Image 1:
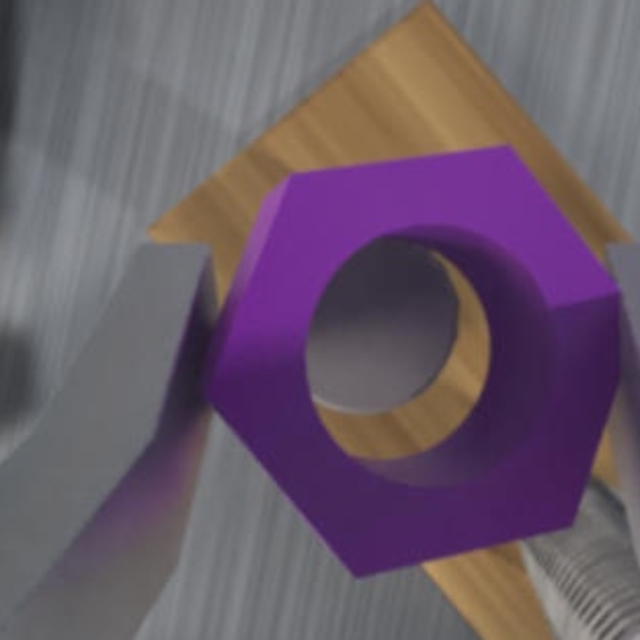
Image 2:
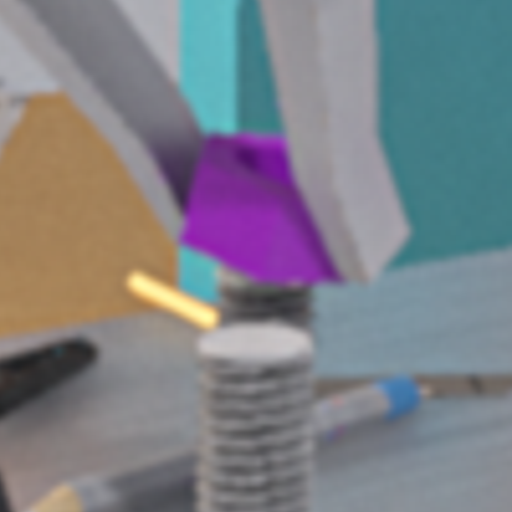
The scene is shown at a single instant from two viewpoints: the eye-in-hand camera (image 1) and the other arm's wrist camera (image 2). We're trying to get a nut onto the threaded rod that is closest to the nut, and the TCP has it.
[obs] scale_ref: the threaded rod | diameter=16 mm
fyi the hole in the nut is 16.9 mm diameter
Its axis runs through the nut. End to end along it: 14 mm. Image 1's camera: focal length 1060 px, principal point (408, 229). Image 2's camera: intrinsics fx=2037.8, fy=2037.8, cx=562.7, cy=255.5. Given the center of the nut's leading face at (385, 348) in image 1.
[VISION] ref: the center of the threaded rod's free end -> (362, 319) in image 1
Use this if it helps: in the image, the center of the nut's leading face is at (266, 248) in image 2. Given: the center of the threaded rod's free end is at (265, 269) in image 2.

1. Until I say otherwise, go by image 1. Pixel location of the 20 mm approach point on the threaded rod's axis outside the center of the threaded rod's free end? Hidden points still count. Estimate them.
(348, 335)
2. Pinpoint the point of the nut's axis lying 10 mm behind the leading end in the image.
(420, 352)
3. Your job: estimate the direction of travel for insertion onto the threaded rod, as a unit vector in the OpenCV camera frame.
[0.00, 0.03, 1.00]
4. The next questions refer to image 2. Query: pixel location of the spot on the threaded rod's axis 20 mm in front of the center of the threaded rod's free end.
(266, 141)
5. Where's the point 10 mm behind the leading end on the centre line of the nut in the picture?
(282, 188)
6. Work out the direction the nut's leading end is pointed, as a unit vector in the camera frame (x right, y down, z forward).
[-0.28, 0.91, 0.31]
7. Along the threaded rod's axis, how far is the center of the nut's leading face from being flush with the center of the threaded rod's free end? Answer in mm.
4 mm
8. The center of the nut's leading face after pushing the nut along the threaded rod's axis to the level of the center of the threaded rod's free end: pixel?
(266, 273)
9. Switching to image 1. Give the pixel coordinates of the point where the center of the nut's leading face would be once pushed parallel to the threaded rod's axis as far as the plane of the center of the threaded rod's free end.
(386, 344)
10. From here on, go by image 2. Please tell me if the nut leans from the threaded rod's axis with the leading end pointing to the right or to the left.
Left
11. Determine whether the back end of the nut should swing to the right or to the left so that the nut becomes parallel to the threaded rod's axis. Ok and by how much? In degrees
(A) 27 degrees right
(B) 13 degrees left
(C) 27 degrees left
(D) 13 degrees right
B
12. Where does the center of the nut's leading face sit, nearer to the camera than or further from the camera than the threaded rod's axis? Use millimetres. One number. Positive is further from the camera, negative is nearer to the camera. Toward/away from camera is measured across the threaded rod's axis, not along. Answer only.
-3
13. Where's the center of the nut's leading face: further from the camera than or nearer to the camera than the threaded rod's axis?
Nearer
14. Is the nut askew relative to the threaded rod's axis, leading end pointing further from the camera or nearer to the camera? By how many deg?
Further, 8 degrees
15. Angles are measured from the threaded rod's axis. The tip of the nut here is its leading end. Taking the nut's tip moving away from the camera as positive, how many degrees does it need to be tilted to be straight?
-8°
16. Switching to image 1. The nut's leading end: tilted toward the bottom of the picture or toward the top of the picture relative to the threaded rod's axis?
Down
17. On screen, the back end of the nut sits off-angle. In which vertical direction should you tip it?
Down
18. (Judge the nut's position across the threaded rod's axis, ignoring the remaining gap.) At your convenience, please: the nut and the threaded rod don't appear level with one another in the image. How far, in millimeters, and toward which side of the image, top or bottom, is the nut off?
Toward the bottom, 2 mm
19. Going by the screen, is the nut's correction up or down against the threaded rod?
The correction is up on the screen.
